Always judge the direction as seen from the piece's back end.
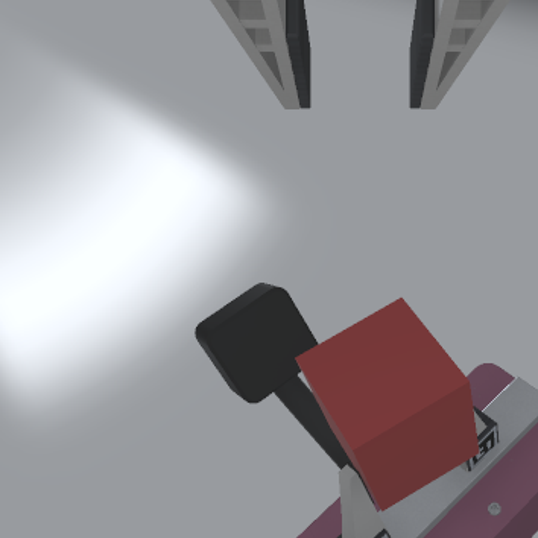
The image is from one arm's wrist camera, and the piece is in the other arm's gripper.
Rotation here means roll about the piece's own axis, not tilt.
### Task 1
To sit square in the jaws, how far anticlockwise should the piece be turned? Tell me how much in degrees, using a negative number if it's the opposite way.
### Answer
-14
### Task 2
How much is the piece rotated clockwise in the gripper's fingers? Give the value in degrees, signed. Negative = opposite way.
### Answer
-14
